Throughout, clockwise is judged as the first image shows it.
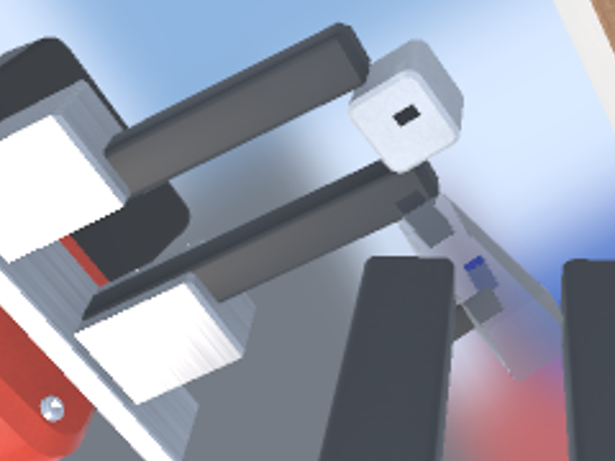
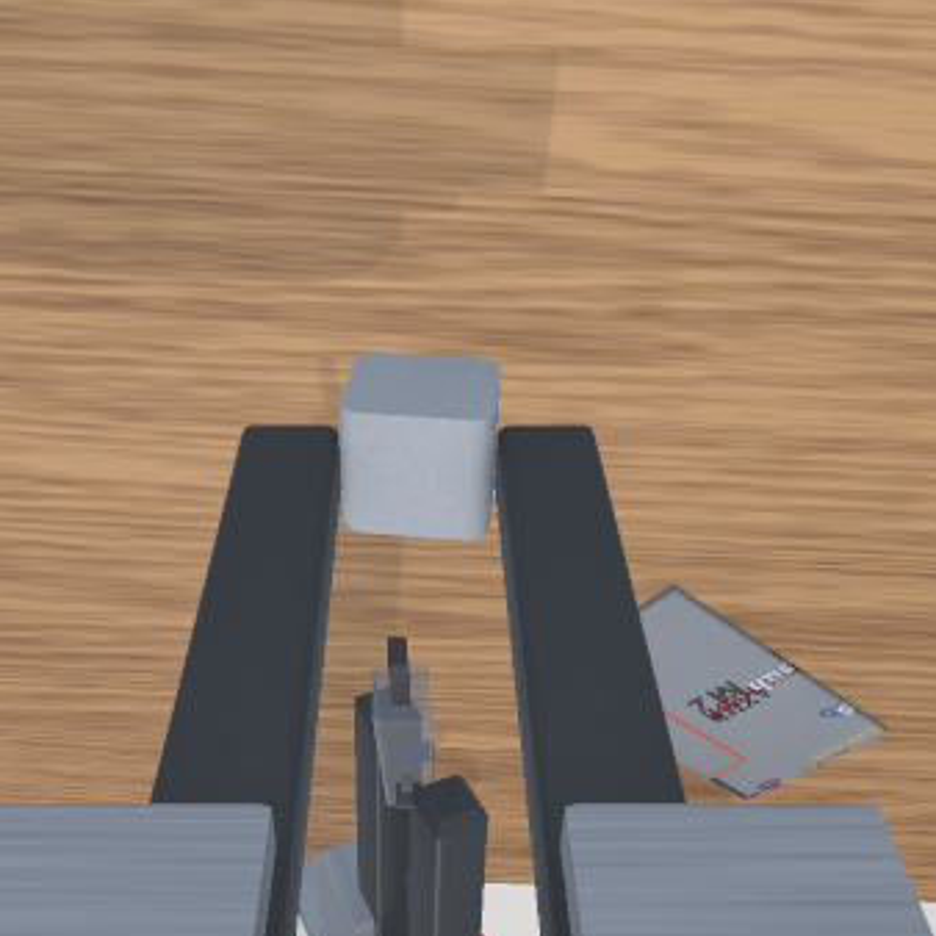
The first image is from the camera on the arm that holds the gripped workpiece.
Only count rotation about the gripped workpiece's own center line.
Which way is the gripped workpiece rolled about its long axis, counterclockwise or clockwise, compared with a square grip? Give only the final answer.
counterclockwise
